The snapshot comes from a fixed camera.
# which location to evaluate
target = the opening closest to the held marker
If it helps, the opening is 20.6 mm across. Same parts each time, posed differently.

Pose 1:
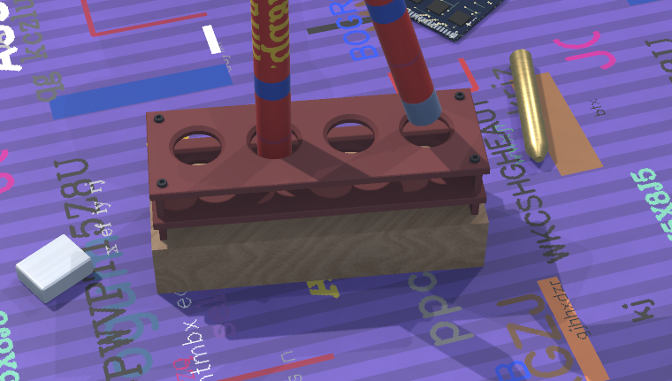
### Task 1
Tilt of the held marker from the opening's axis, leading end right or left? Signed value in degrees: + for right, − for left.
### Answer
16
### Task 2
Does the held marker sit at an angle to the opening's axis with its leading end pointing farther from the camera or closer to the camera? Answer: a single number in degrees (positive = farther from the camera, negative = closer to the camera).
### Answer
4
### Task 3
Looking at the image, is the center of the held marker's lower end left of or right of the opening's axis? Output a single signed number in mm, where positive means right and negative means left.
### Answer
-1

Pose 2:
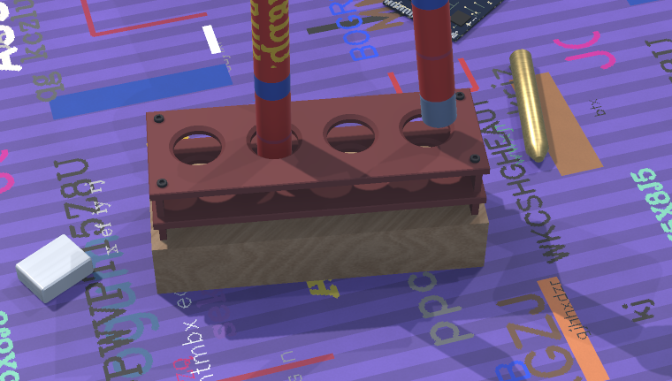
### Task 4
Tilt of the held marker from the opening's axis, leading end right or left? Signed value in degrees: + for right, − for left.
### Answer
7
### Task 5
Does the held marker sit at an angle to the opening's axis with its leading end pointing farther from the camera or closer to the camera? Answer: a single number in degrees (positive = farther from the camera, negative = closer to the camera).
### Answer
-3
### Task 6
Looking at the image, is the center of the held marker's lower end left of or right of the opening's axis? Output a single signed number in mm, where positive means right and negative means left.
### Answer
5

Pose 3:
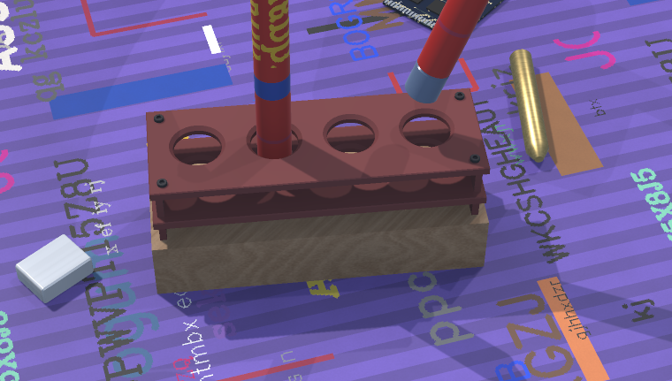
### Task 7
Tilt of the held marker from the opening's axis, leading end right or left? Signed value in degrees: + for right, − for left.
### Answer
-19
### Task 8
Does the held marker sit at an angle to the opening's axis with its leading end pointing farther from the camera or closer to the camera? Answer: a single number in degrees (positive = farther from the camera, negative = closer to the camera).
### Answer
-6
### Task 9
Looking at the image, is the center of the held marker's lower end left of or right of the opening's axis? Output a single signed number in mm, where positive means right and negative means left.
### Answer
-4

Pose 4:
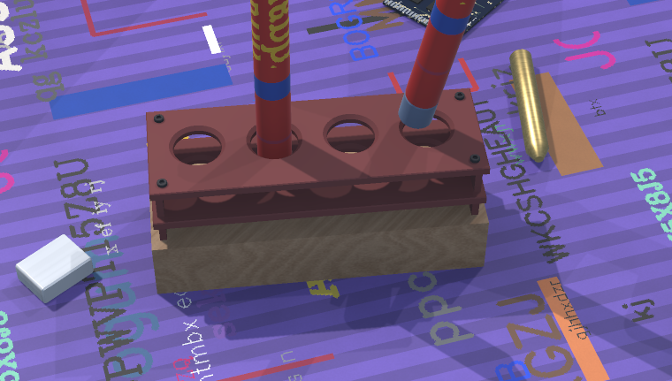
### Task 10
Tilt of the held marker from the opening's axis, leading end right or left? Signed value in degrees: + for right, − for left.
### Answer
-10
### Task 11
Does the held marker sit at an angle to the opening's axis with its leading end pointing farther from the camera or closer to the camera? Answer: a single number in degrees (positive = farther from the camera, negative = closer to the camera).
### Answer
7
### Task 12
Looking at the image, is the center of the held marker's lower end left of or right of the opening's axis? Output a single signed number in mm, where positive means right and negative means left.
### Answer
-5

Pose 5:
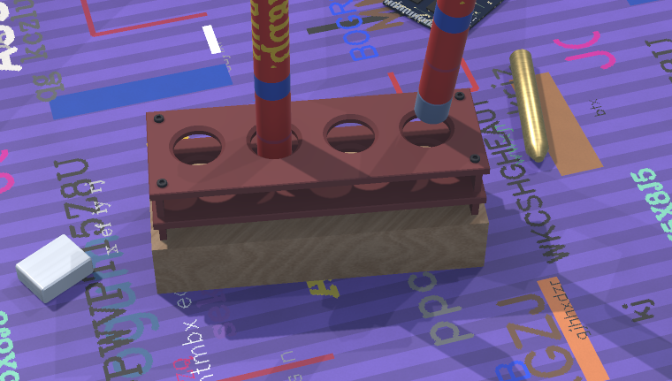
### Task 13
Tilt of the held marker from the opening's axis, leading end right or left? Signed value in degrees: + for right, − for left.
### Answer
-5
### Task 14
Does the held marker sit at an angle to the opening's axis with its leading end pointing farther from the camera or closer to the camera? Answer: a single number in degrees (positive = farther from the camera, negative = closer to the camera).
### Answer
10
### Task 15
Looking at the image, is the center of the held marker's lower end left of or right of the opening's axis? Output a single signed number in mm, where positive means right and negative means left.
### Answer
1

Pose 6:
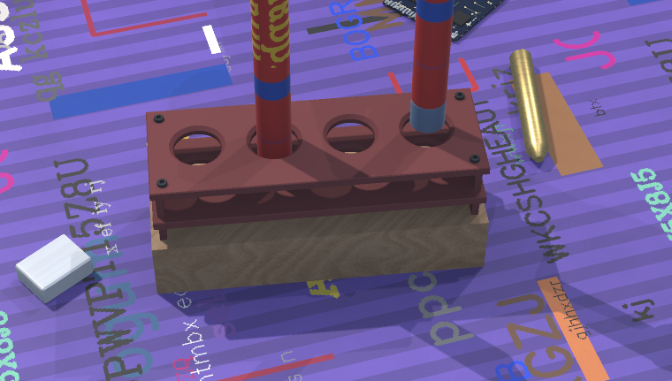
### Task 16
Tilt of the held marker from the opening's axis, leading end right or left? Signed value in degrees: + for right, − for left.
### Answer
0
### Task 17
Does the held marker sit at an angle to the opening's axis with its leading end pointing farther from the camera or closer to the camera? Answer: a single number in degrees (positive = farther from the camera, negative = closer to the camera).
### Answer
0
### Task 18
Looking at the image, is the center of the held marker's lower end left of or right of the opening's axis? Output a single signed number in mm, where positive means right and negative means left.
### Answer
0

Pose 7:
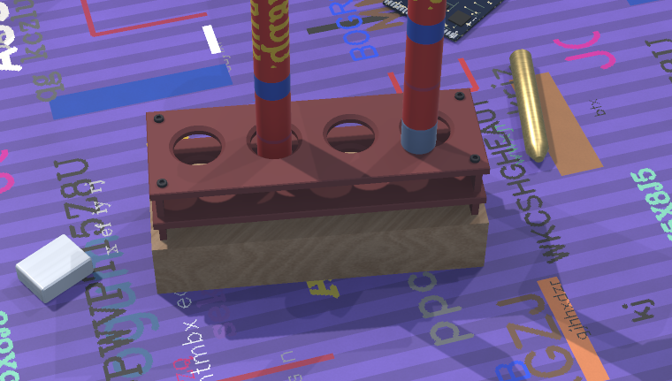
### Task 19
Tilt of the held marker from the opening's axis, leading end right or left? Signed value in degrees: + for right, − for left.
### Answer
0
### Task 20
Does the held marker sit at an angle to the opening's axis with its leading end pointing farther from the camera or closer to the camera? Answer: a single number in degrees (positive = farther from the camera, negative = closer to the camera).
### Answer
0
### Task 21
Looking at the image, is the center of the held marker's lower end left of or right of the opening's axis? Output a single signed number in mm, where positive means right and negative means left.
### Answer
-3

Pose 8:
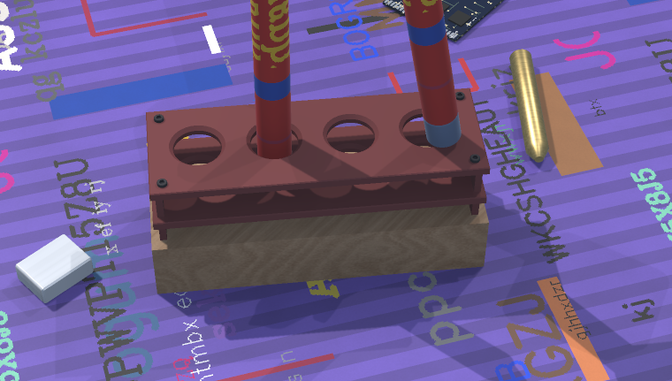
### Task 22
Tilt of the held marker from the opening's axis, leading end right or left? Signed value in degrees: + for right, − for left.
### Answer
9
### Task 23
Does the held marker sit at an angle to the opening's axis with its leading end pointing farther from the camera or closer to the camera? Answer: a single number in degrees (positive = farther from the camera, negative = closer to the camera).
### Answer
4
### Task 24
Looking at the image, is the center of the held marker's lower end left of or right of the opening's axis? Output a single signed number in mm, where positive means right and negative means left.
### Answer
8
